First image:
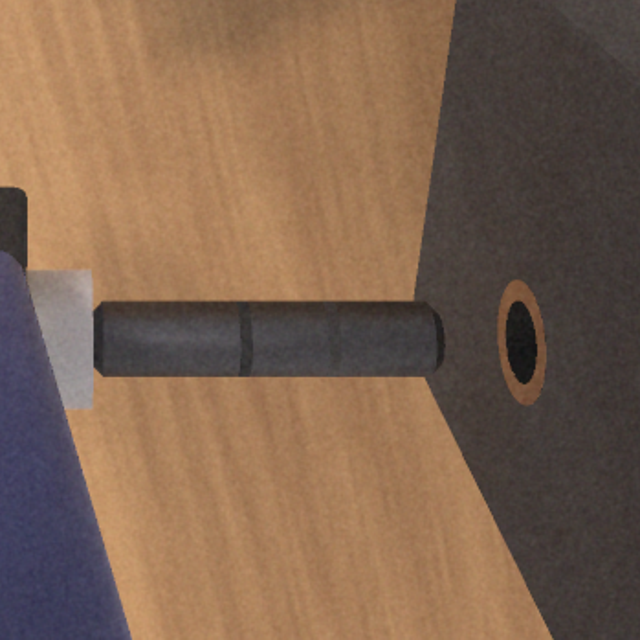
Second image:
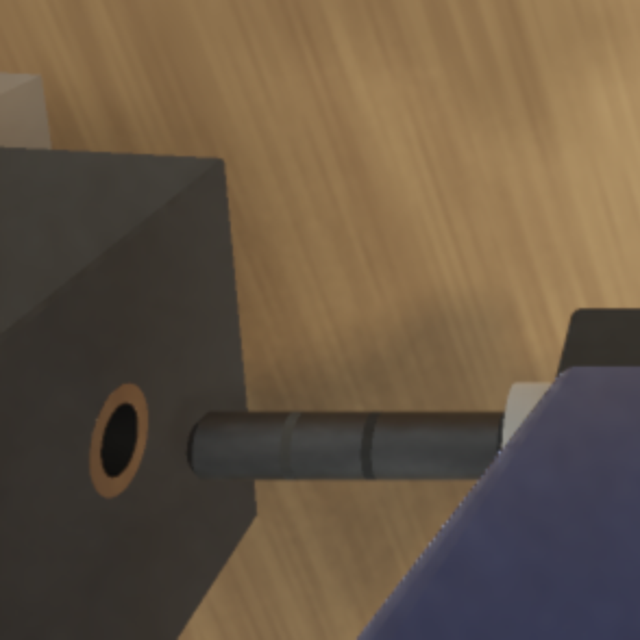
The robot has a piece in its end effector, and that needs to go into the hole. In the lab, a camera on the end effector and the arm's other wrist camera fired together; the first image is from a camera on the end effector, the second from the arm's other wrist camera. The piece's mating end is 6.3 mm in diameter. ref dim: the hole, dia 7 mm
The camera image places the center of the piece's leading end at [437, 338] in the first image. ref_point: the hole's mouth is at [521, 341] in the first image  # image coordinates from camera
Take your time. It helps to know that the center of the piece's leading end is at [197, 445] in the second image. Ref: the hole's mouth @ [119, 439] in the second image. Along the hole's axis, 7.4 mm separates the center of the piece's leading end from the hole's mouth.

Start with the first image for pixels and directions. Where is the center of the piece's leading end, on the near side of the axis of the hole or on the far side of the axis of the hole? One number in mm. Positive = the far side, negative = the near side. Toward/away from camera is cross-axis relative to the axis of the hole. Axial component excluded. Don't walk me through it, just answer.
0
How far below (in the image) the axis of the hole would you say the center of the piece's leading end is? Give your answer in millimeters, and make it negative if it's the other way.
0
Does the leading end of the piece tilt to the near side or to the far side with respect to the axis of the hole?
Near side
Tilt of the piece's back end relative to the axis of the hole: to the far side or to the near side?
Far side
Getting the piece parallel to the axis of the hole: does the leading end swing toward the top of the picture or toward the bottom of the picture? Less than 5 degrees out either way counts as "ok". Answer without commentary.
ok
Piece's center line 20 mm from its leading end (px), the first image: [207, 338]
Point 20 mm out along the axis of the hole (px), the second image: [328, 451]
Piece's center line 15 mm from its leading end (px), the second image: [354, 445]
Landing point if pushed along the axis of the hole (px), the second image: [120, 441]
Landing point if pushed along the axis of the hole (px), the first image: [521, 340]
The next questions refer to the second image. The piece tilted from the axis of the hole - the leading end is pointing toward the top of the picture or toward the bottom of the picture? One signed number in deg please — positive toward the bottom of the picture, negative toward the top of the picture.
3.1
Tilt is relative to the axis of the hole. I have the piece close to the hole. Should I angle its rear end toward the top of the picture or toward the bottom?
Bottom
